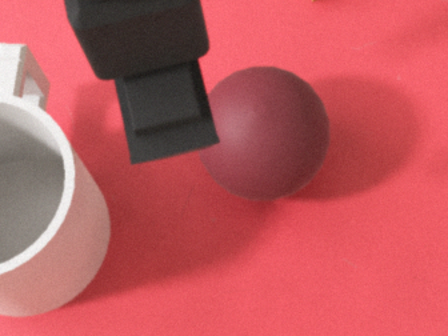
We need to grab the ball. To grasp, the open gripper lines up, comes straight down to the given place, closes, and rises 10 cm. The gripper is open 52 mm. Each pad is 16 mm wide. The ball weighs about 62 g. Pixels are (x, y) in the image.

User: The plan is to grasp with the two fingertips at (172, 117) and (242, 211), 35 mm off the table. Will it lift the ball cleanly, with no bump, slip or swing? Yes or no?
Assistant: No
